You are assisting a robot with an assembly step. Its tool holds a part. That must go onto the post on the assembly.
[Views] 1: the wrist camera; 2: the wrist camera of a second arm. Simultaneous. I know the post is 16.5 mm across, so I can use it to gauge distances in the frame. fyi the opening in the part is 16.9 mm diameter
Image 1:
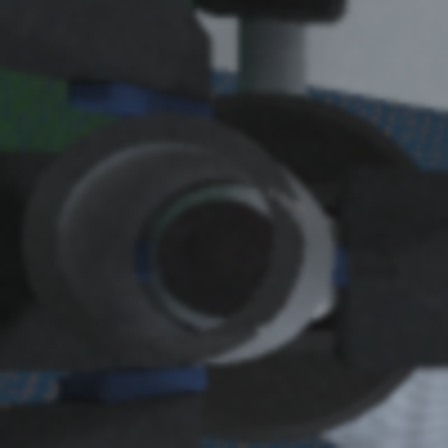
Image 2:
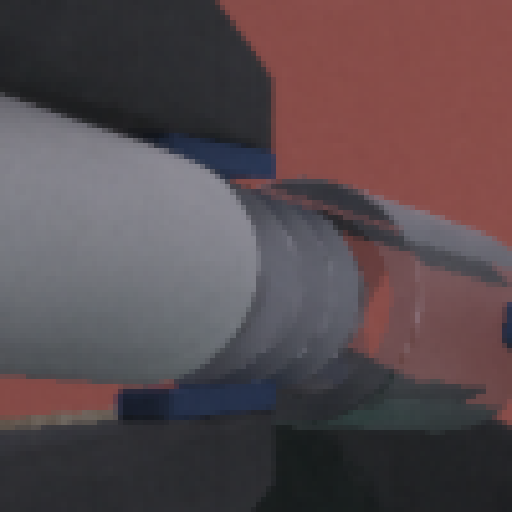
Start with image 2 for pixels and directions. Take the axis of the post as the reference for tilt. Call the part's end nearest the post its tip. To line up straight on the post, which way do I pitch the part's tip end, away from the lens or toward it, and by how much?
Toward the lens, 2°
